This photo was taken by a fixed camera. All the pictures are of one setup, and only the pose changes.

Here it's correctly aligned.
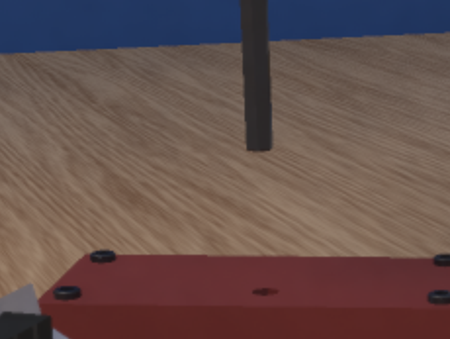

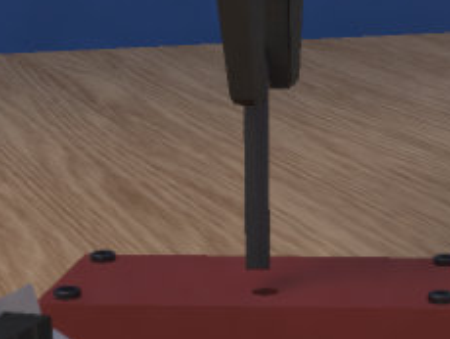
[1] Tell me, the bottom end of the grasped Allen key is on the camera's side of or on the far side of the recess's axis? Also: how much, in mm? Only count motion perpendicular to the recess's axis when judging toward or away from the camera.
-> 1.6 mm to the far side
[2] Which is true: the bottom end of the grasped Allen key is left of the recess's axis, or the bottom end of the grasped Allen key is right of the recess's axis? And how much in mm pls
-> 1.4 mm left
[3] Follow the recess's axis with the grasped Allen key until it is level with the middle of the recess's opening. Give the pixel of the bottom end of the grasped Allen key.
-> [258, 290]

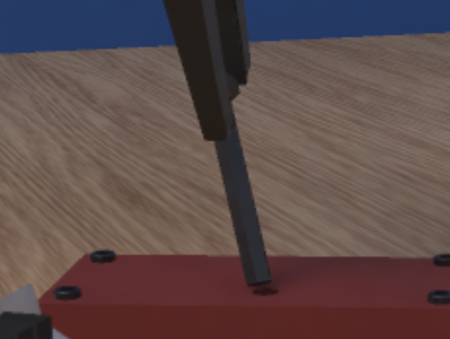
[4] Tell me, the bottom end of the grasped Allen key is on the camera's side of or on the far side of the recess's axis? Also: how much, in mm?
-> 2.4 mm to the far side
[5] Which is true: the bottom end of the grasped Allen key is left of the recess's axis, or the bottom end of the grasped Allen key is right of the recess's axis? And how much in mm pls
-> 1.1 mm left
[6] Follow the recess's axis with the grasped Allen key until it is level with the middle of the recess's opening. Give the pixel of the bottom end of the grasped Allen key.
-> [260, 288]

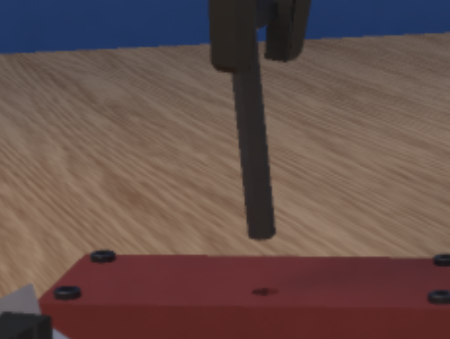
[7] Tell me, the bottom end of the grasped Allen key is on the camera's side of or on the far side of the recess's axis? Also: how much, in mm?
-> 0.0 mm
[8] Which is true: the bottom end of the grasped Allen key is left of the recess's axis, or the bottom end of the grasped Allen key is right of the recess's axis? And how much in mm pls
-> 0.2 mm left
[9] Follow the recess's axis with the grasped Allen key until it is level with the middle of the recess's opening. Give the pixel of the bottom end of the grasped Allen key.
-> [264, 291]

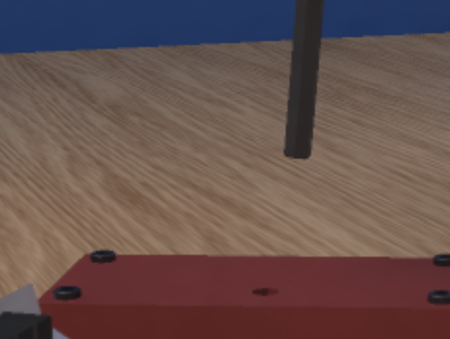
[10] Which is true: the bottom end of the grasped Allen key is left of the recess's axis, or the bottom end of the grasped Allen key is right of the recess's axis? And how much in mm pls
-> 7.5 mm right
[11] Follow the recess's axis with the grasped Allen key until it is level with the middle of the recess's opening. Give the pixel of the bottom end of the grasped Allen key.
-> [301, 291]

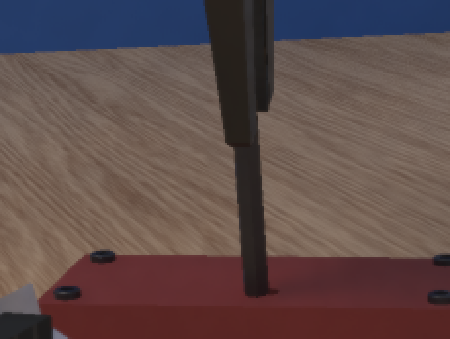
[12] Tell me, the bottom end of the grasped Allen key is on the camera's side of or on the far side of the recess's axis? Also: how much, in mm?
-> 2.4 mm to the camera's side
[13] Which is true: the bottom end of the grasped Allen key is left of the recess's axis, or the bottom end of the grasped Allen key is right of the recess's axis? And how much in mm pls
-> 1.8 mm left
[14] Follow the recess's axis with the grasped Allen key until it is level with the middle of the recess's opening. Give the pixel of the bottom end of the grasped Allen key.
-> [256, 295]

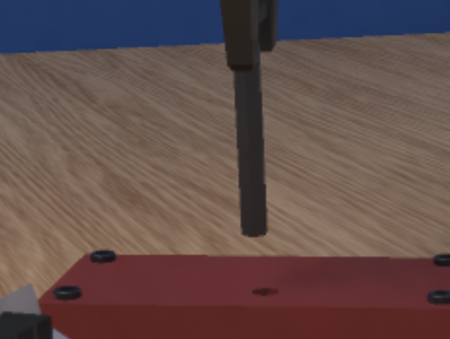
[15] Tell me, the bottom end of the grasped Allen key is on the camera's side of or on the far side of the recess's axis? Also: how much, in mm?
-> 0.3 mm to the far side
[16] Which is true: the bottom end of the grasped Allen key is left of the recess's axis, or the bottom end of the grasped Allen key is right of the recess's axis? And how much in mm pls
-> 1.7 mm left
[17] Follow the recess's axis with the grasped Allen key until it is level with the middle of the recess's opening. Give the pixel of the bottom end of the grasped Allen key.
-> [257, 291]

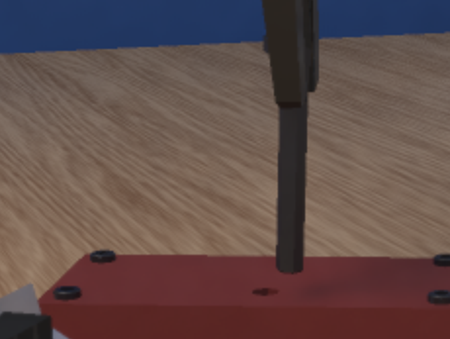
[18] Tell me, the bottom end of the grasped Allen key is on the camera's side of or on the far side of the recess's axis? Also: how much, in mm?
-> 5.1 mm to the camera's side
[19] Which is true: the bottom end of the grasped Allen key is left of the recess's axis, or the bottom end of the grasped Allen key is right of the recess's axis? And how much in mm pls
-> 5.1 mm right
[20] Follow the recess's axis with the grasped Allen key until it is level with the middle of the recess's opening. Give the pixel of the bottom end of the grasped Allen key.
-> [290, 297]
